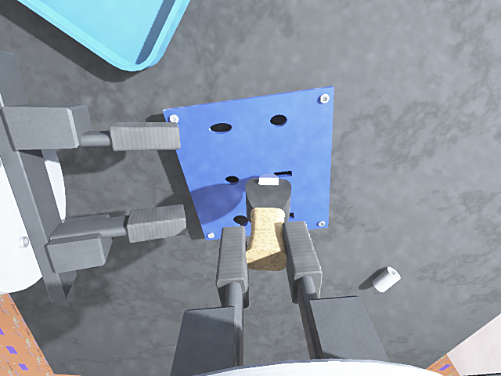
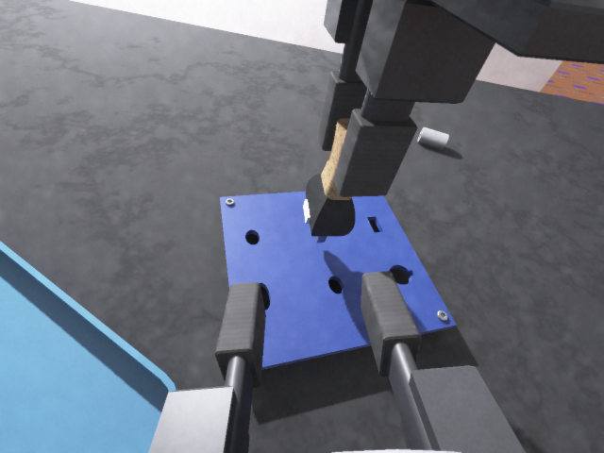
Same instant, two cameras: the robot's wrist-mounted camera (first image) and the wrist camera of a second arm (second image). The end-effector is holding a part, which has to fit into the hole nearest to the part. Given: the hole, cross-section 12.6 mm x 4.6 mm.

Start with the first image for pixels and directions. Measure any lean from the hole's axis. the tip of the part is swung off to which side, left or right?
right
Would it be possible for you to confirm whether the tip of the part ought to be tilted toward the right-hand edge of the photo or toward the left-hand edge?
It ought to be tilted toward the left-hand edge.
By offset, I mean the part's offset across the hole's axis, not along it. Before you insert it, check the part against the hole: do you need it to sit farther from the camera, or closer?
Farther
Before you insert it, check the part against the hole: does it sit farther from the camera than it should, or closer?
Closer
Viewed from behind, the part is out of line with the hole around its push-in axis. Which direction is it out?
Clockwise
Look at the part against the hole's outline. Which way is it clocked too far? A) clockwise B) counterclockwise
A
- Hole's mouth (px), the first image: x=282, y=174
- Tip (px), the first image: x=269, y=175
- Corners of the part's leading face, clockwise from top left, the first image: x=264, y=173, x=274, y=174, x=274, y=177, x=264, y=176
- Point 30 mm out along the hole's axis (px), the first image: x=288, y=199
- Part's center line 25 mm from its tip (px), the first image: x=268, y=197
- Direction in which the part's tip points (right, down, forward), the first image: [0.07, -0.54, 0.84]
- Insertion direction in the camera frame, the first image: [-0.02, -0.53, 0.85]
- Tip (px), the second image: x=317, y=237
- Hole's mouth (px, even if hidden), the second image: x=317, y=230
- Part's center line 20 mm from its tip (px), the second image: x=325, y=216
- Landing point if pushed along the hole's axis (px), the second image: x=315, y=244
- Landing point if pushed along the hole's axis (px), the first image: x=268, y=171
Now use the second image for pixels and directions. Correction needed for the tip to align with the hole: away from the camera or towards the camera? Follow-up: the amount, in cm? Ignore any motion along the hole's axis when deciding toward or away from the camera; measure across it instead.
1.03 cm away
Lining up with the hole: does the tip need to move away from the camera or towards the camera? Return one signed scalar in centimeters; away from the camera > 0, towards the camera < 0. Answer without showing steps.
1.03
